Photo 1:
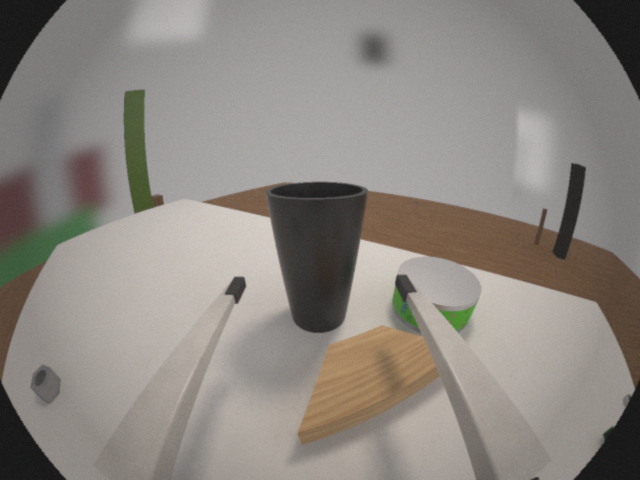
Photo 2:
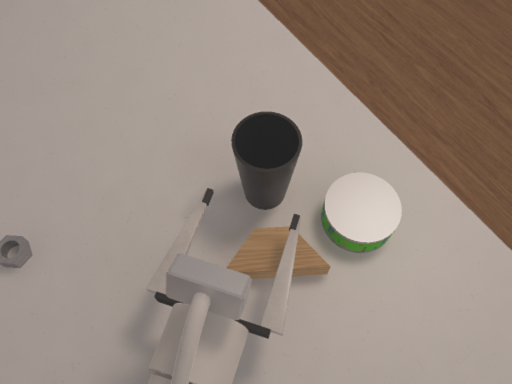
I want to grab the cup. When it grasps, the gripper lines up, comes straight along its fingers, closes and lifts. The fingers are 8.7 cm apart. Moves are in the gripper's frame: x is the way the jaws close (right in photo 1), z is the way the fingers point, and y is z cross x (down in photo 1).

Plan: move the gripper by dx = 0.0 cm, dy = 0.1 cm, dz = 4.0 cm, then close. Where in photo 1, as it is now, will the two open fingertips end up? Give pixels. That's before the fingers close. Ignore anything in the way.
(261, 252) and (377, 251)

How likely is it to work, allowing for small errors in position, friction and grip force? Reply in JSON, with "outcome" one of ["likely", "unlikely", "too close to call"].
{"outcome": "likely"}

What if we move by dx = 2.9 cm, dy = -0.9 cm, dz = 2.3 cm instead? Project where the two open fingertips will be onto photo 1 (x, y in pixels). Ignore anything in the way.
(297, 250) and (425, 247)

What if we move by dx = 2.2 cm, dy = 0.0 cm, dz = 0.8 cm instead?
(284, 274) and (422, 270)

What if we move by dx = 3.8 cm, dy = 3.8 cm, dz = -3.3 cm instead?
(311, 369) and (452, 352)
